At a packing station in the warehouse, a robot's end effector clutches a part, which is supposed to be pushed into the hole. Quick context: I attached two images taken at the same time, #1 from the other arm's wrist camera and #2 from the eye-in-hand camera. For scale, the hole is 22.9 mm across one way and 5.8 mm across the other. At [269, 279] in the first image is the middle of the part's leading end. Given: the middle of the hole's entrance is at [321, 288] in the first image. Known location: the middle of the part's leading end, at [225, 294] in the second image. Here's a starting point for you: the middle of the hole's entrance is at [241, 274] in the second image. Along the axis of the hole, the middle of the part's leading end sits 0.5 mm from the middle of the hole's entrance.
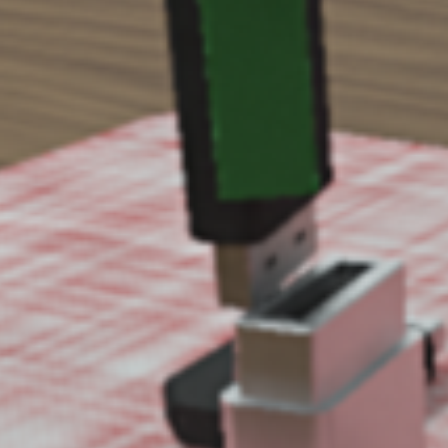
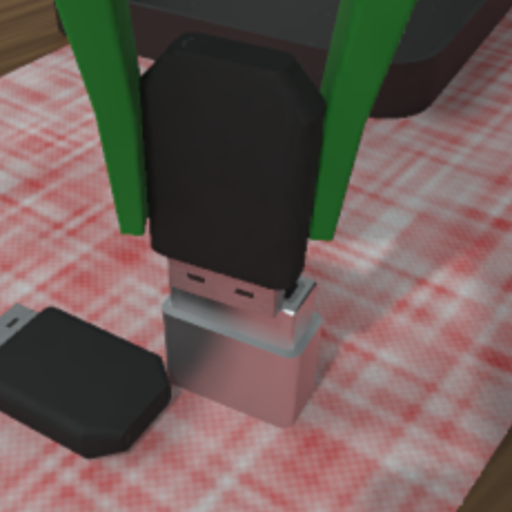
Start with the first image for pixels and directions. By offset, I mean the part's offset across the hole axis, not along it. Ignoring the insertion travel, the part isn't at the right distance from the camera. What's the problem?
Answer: It's too far from the camera.
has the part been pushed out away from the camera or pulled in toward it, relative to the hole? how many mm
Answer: pushed out away from the camera, 3 mm
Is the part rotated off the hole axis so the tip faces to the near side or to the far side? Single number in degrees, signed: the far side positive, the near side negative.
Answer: 1.5
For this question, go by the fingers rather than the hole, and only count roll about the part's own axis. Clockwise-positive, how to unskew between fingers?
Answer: -22.9°
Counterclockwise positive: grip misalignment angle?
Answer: -22.9°
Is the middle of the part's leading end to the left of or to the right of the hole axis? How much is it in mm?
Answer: 6 mm left
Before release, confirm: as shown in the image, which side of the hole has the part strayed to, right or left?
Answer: Left
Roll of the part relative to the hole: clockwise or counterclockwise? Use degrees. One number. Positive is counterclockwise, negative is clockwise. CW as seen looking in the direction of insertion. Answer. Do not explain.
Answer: 4.0
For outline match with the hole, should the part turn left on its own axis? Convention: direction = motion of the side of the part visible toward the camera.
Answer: yes
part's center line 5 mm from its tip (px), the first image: [266, 242]
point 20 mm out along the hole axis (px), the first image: [313, 134]
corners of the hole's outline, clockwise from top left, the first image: [259, 315], [339, 259], [380, 264], [302, 320]
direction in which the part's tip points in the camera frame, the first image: [0.05, 0.89, 0.46]
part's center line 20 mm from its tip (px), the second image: [227, 207]
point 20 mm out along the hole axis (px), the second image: [243, 187]
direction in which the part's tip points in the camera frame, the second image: [-0.02, 0.66, 0.75]
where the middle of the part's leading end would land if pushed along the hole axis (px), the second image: [225, 296]
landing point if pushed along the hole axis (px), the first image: [270, 283]
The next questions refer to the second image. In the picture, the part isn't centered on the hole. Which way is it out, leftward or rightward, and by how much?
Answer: Leftward, 3 mm
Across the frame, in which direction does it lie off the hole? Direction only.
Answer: left
